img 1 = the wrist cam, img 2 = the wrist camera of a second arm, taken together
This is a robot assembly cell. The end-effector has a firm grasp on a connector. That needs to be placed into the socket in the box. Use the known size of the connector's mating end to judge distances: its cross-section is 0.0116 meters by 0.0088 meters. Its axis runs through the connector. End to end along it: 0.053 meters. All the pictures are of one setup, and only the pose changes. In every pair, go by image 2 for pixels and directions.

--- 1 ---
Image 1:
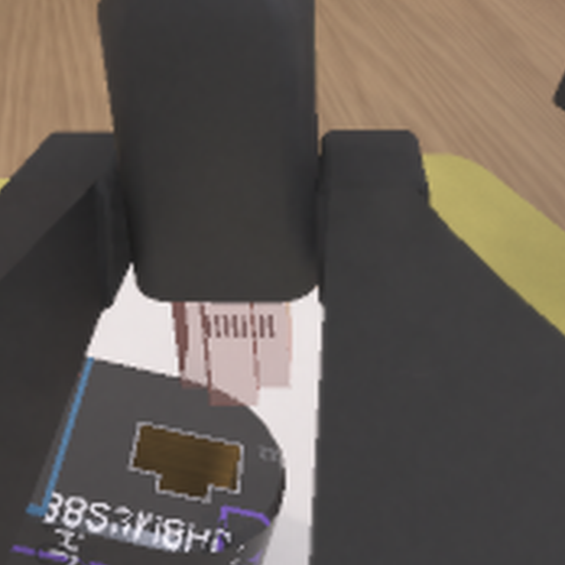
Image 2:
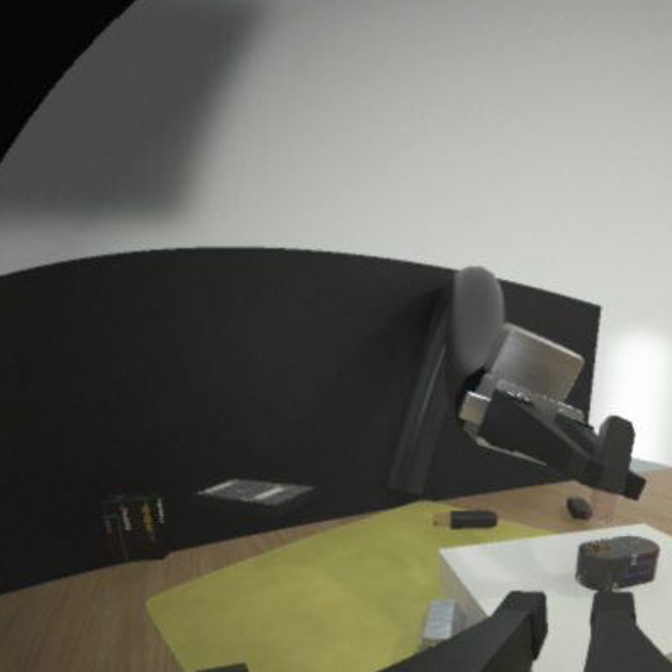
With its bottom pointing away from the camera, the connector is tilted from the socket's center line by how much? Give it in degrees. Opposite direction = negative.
-20
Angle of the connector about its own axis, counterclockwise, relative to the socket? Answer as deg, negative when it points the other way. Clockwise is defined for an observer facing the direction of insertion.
0
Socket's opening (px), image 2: (601, 548)
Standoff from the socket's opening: 15 mm

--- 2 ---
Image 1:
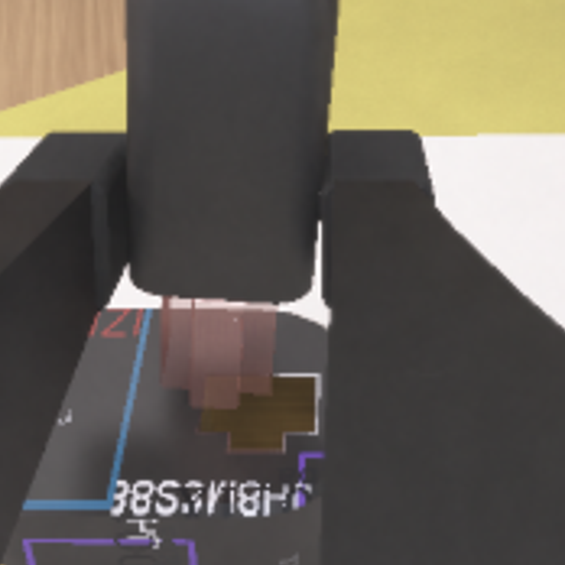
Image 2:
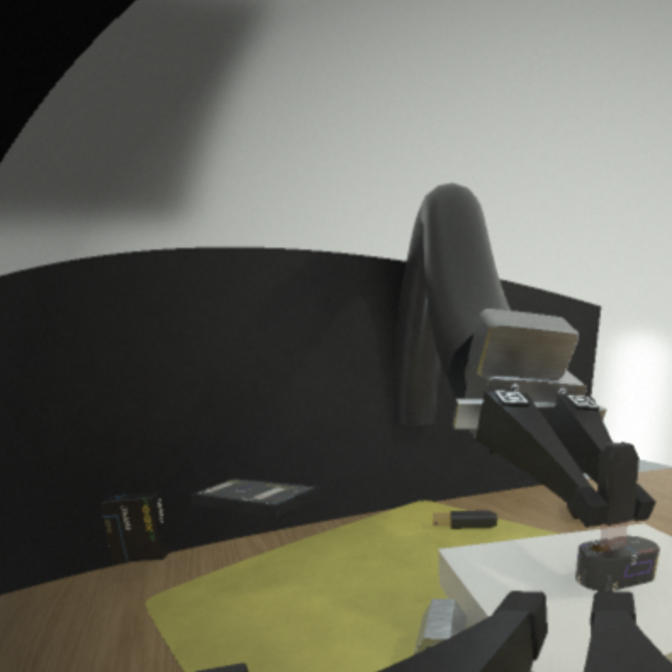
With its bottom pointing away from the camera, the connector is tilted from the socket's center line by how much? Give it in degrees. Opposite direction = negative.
+5
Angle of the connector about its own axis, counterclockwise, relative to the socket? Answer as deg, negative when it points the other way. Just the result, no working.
0
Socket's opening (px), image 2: (601, 548)
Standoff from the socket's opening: 2 mm

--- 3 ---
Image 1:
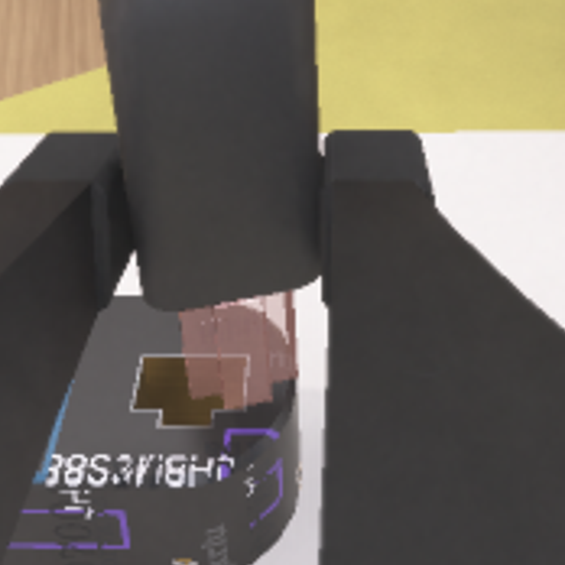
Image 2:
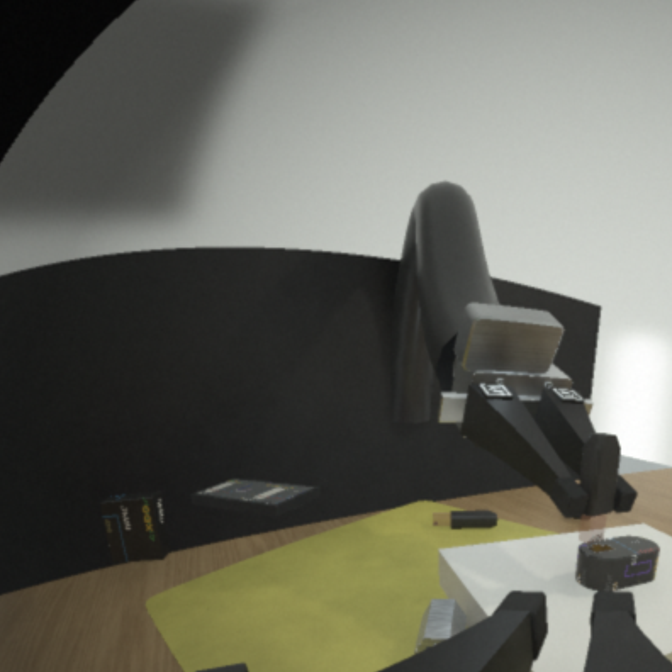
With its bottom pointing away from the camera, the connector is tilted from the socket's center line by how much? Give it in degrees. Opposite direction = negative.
0
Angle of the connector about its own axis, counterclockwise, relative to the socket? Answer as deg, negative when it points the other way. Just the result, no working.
+14
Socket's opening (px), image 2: (601, 548)
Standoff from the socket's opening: 5 mm

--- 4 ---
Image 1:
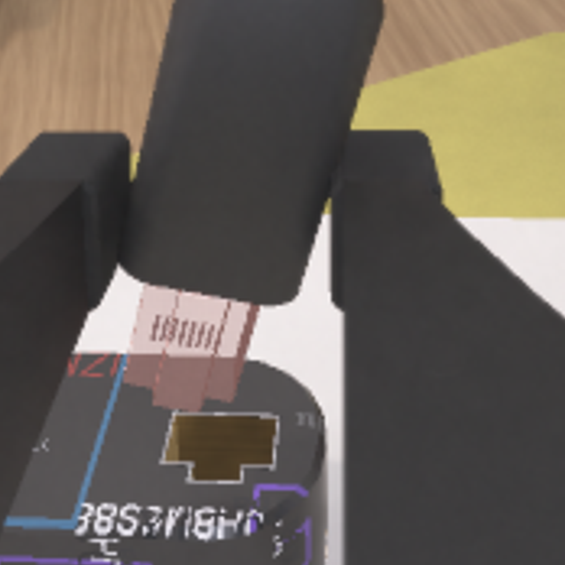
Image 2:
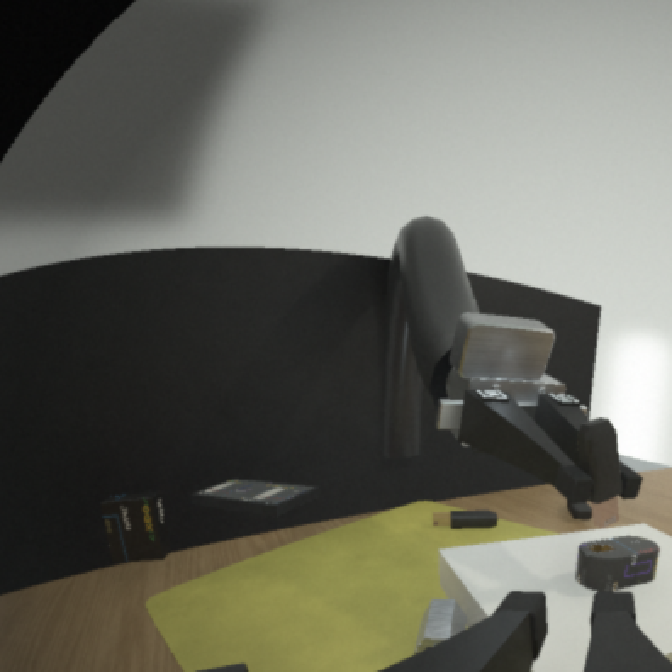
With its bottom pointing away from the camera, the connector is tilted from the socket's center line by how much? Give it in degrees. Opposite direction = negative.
+10
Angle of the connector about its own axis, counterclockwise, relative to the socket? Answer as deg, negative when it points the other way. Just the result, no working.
+5
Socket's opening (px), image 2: (601, 548)
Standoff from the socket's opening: 12 mm

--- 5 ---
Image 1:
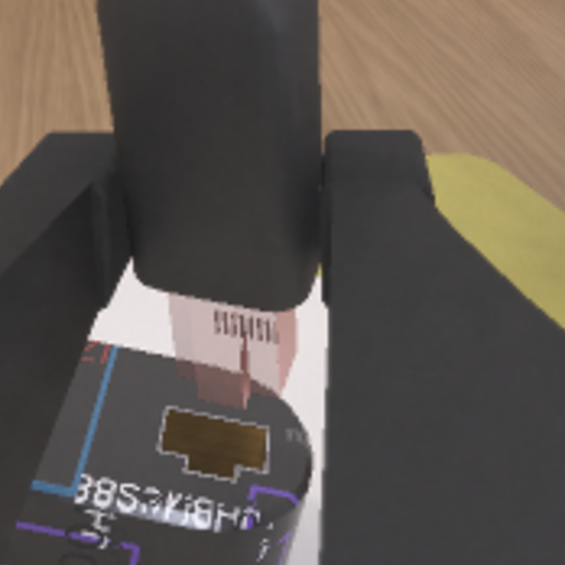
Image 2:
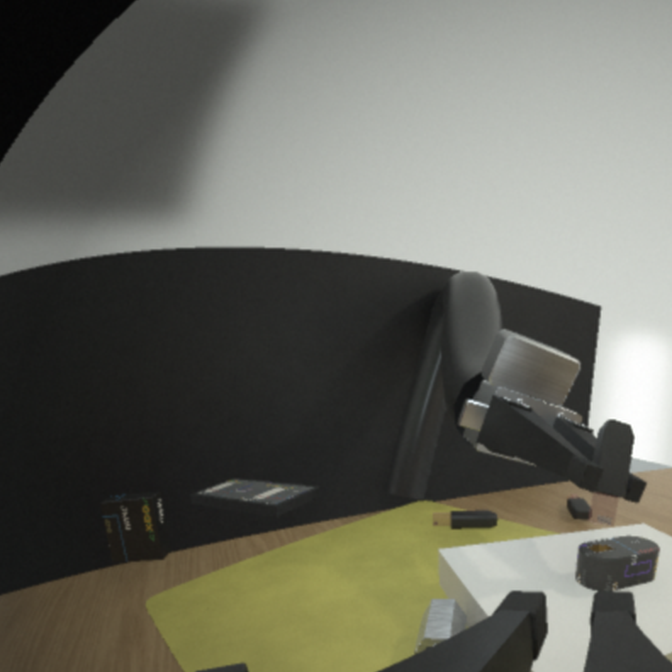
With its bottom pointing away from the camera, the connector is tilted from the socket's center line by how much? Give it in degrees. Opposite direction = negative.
-20
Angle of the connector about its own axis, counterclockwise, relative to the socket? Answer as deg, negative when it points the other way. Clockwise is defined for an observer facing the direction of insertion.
-14
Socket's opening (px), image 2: (601, 548)
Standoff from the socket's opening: 12 mm
